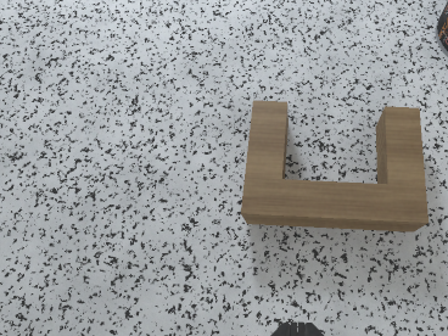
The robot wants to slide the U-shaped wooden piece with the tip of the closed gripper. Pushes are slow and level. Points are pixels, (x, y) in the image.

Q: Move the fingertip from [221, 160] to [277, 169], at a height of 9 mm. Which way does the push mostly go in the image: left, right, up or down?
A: right

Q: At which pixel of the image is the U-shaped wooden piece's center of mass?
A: [332, 177]

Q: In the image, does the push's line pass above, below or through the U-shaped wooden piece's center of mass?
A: Through it

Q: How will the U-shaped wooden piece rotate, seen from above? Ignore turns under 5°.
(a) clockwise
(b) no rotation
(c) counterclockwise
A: b
